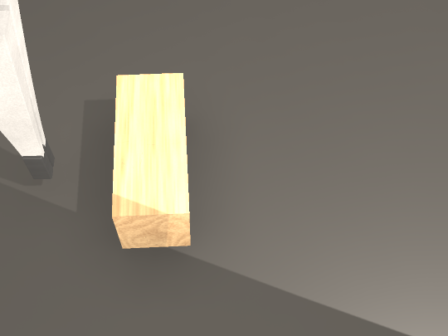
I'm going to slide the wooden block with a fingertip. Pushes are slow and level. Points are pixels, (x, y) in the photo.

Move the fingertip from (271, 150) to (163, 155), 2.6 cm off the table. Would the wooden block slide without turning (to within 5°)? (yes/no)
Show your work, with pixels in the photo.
In the photo, it goes mostly left.
The center of mass is at (153, 159). Projected to the push's height, it's at (152, 155).
The push's line passes through the center of mass.
Pushing left, through the center of mass, slides it with almost no turn.
Answer: yes
